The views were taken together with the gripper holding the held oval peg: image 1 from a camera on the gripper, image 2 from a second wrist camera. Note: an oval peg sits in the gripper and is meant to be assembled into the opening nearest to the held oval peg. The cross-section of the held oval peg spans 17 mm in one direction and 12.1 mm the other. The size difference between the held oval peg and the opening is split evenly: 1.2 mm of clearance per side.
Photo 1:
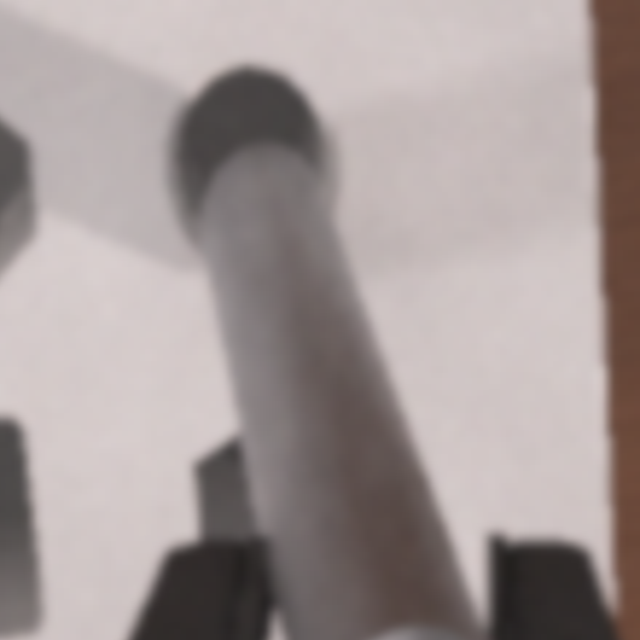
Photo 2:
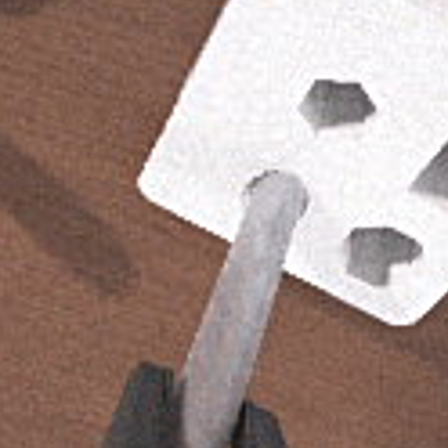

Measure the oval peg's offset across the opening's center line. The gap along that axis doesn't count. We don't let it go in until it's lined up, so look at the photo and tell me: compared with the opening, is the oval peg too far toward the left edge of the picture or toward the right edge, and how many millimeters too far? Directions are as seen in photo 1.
Toward the right edge, 0.8 mm

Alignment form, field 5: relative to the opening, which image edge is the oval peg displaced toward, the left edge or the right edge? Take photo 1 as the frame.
Right edge

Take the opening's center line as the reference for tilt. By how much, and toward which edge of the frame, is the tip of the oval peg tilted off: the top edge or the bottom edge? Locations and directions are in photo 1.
4° toward the top edge

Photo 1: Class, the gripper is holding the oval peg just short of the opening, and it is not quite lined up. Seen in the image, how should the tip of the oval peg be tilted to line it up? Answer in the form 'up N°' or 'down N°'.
down 4°

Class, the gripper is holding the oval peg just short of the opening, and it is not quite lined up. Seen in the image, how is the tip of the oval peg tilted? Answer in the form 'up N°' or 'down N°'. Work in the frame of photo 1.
up 4°

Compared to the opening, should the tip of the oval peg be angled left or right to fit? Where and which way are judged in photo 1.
Right.

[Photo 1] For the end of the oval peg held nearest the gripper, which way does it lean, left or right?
right

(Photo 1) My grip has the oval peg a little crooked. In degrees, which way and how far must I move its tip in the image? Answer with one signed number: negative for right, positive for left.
-2°

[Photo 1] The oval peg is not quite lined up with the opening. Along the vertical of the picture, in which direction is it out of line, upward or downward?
Downward

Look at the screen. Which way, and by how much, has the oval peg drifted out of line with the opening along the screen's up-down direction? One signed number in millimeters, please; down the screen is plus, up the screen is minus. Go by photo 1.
+5.0 mm

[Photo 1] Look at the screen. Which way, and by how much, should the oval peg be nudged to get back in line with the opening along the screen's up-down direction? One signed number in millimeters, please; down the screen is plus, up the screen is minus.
-5.0 mm
